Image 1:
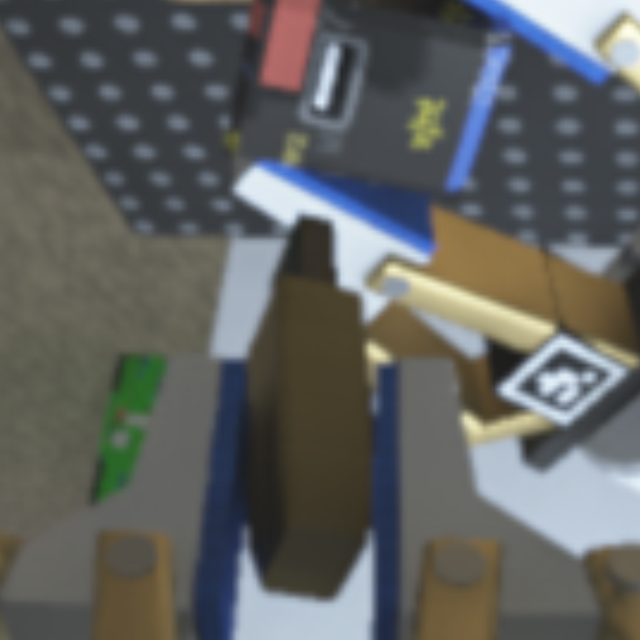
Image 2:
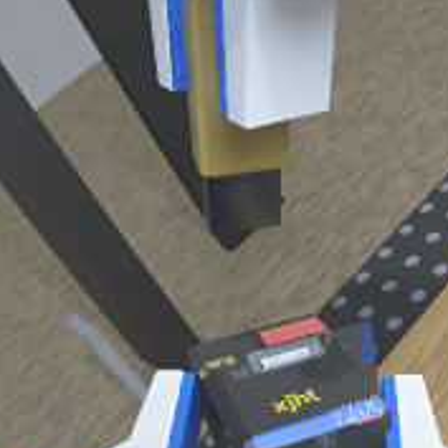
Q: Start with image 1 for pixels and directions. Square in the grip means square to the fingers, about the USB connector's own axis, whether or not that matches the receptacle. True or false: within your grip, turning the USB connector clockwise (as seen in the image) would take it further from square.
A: True

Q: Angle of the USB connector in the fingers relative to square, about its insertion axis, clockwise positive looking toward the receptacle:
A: +18.9°

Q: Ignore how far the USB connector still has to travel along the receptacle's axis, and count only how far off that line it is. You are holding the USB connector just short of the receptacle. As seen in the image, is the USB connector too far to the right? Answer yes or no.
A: No

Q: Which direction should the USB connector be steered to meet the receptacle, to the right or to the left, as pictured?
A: It should be steered to the right.

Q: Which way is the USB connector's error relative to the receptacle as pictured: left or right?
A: Left

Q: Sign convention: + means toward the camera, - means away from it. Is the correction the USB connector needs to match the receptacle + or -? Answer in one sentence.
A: The correction is +.

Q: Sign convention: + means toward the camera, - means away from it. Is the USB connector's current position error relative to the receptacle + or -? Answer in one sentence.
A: The error is -.

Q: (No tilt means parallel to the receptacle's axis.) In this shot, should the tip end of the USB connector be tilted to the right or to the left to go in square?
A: It should be tilted to the right.

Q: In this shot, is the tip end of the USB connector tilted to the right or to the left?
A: It's tilted to the left.

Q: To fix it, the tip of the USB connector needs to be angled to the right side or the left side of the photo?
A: It needs to be angled to the right side.

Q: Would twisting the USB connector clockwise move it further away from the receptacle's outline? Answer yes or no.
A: Yes

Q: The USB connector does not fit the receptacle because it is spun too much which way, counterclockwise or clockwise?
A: clockwise
